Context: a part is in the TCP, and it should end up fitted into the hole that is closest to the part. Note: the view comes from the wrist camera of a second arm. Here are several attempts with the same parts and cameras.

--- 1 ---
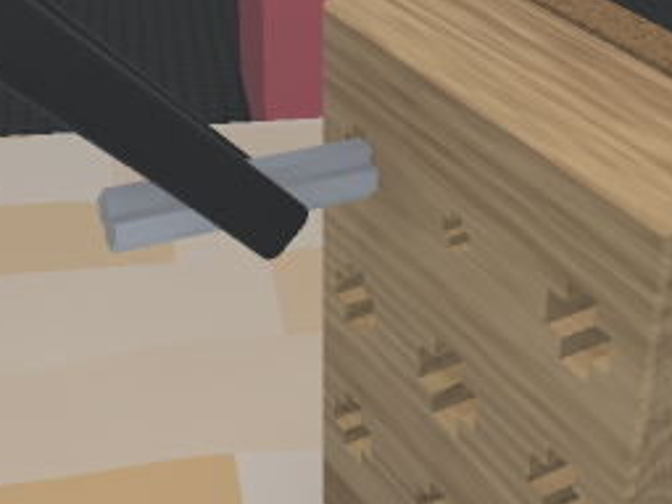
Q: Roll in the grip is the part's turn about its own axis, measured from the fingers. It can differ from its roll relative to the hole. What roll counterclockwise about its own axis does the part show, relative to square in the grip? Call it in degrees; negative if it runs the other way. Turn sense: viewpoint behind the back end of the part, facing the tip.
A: 0.0

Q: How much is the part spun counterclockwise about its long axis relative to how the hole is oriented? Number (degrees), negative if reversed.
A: 0.0

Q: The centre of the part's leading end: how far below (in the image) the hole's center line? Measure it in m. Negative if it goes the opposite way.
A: 0.0029

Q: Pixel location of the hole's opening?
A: (356, 154)

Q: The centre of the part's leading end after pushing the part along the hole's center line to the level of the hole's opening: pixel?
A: (368, 166)

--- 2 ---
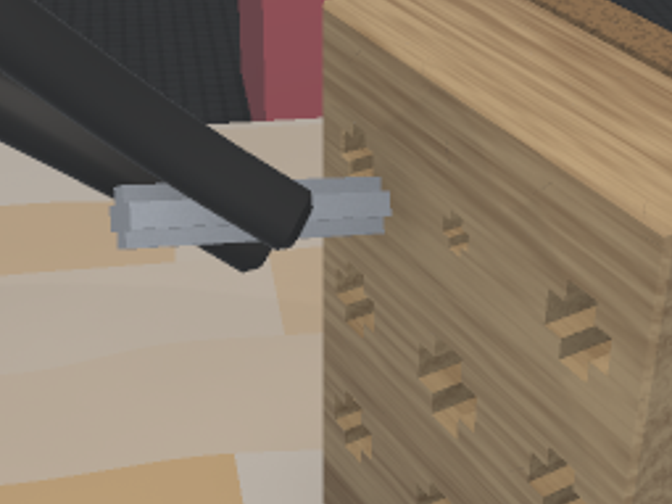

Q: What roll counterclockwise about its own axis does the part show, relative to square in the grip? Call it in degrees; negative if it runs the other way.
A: -10.9

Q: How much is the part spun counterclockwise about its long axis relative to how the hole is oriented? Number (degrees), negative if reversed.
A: 30.7

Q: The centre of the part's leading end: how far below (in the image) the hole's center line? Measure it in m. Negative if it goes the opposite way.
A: 0.0107

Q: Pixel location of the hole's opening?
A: (356, 154)

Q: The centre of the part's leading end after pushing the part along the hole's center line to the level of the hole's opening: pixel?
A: (382, 203)
